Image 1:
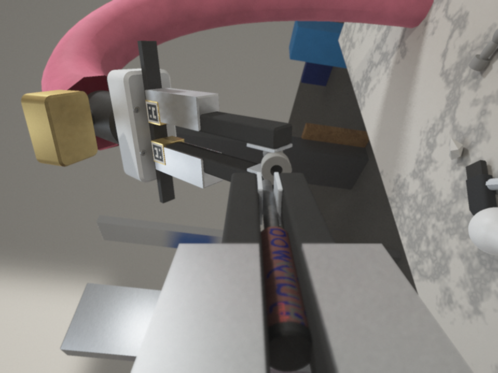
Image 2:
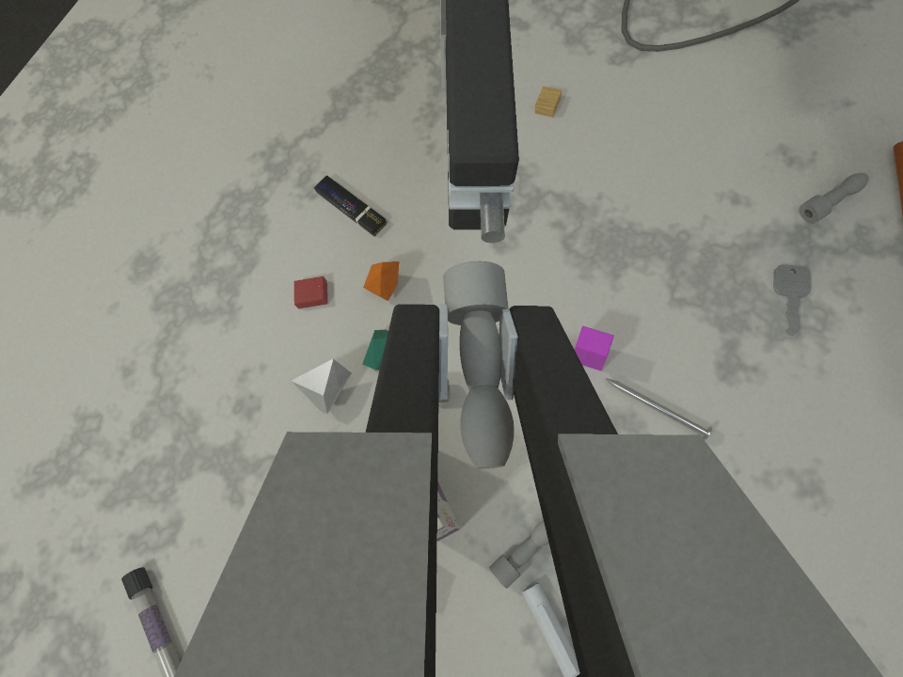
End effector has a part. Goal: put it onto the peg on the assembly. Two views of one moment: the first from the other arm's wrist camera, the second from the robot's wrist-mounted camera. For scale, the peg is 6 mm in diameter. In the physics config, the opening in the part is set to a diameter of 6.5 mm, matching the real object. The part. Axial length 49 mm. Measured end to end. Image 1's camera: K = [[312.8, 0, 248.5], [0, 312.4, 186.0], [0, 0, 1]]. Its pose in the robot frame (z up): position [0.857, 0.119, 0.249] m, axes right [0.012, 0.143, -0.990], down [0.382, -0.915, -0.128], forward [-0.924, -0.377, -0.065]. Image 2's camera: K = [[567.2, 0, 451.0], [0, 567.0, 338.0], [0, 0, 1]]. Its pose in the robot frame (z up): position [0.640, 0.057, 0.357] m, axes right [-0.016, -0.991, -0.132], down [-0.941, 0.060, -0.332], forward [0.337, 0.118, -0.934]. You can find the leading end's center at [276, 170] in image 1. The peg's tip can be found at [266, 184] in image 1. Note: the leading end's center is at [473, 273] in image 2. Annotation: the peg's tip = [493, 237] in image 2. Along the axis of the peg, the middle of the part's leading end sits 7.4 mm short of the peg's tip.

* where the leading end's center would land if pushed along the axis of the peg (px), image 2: [472, 248]

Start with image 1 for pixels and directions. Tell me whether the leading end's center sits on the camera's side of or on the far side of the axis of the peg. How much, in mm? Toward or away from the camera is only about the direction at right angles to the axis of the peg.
camera's side, 3.6 mm

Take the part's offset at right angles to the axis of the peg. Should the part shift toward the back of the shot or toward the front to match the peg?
Toward the back

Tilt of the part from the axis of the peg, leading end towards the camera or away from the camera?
towards
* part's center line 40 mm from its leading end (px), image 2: [487, 429]
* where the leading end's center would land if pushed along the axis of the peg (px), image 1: [277, 175]

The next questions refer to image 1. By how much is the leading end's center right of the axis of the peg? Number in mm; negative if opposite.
+6.5

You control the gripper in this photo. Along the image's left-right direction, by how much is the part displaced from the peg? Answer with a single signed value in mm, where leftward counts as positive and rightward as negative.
-6.5 mm
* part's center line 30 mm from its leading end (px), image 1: [273, 156]
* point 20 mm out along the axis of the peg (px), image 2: [496, 311]
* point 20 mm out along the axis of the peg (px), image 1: [264, 171]
